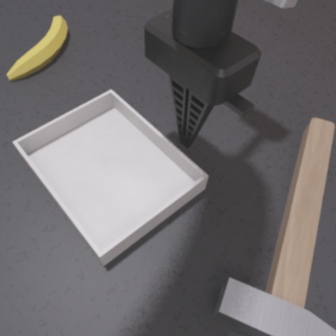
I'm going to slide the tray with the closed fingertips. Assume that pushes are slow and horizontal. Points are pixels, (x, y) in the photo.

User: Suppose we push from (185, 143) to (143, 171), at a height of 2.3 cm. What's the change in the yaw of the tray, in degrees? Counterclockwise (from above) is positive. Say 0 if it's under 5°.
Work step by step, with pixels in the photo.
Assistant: In the photo, it goes mostly left.
The center of mass is at (108, 168). Projected to the push's height, it's at (107, 160).
The push's line passes below the center of mass.
Pushing left, below the center of mass, turns it clockwise.
Answer: -15
